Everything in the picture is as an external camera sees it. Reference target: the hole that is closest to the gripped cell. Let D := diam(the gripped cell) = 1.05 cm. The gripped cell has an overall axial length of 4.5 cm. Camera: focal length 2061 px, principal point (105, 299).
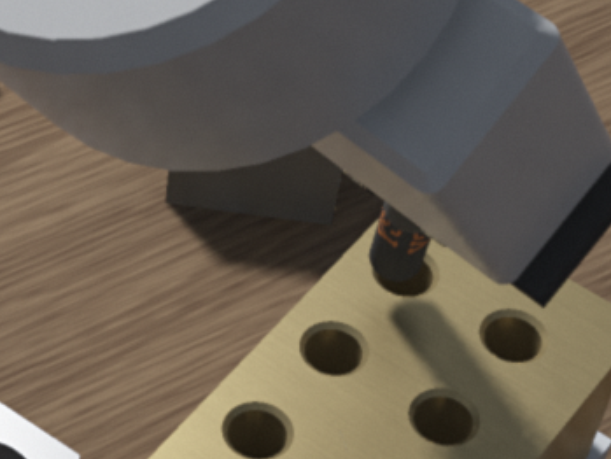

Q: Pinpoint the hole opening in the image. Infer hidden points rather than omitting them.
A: (405, 271)

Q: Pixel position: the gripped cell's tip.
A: (395, 258)

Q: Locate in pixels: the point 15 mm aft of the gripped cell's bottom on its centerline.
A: (408, 220)

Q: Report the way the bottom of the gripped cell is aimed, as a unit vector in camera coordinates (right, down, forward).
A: [-0.04, 0.46, 0.89]

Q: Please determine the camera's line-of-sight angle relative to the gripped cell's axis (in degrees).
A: 30.4 degrees

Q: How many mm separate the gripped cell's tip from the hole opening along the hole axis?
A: 9 mm

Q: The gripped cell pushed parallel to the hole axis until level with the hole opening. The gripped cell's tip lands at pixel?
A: (388, 287)

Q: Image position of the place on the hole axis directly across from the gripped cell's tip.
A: (412, 242)

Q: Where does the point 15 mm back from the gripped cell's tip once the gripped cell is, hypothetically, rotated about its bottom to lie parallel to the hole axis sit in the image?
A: (406, 207)

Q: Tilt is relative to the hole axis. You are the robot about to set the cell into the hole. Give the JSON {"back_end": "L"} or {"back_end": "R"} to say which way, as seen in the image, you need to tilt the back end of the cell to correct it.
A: {"back_end": "L"}

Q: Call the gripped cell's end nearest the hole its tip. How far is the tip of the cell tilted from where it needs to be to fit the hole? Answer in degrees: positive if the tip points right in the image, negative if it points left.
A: -3.0°

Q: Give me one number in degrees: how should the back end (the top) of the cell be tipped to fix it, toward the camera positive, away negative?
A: -10.6°

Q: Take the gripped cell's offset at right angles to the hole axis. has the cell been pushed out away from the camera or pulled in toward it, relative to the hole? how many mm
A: pulled in toward the camera, 5 mm

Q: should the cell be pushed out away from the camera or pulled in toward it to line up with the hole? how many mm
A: pushed out away from the camera, 5 mm
